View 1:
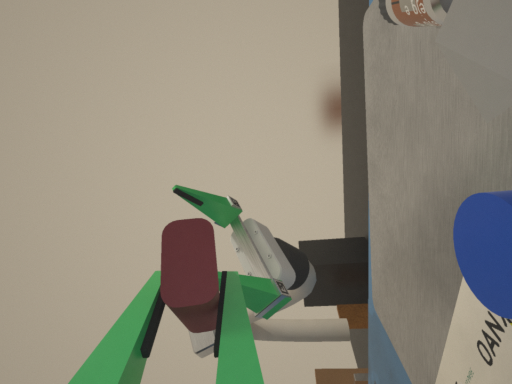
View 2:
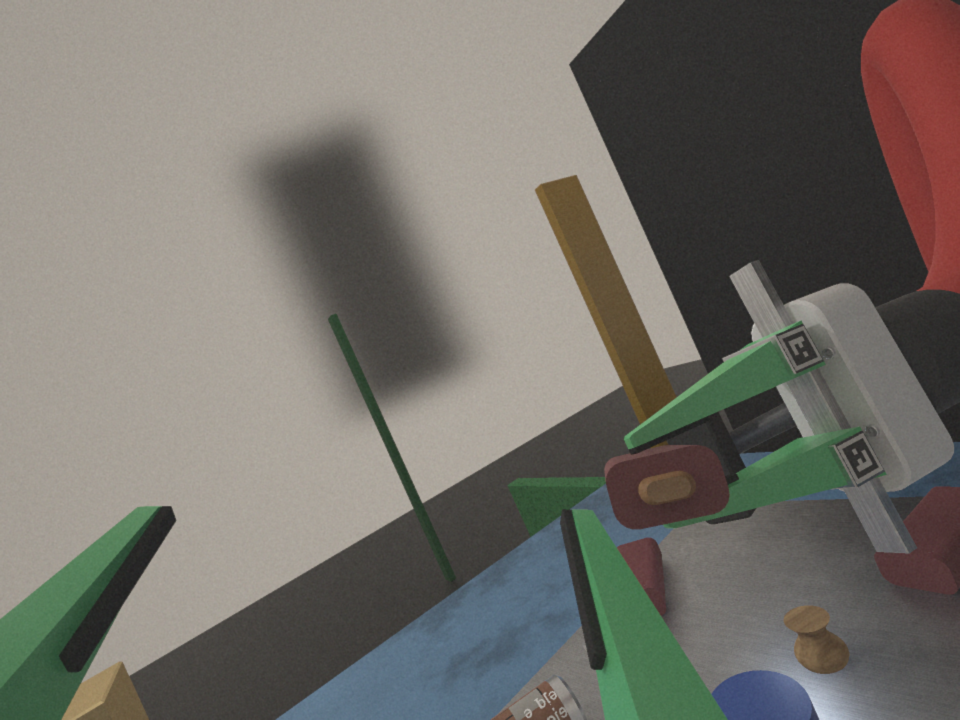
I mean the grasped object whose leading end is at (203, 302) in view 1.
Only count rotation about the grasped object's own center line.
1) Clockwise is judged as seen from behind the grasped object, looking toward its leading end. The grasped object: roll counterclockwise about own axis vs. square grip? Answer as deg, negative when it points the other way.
9
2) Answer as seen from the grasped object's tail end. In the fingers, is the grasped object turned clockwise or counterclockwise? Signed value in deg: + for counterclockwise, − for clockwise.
9
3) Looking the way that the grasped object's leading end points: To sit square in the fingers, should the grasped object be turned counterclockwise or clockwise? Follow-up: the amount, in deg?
9° clockwise
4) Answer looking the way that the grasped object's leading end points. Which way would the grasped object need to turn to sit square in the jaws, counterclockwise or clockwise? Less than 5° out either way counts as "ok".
clockwise
